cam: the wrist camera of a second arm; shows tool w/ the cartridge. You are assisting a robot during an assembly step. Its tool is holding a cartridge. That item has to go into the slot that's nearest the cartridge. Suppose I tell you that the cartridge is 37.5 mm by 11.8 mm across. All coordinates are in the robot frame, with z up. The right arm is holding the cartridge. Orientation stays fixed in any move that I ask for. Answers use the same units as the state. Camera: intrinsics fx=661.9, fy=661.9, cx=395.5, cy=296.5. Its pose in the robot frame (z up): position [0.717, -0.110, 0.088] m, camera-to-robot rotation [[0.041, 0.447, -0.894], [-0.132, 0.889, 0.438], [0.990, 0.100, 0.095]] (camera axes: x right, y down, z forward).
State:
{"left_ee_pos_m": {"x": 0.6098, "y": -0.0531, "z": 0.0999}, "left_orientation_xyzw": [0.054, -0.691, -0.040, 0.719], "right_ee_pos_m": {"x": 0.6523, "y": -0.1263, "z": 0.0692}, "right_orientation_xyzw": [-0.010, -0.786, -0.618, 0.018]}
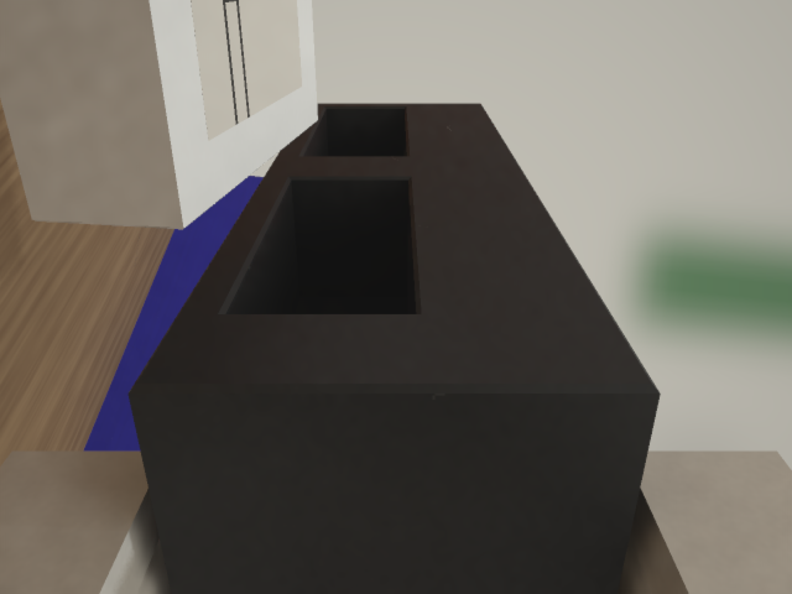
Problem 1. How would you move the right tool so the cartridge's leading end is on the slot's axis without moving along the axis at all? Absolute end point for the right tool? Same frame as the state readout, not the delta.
{"x": 0.6411, "y": -0.1278, "z": 0.0807}
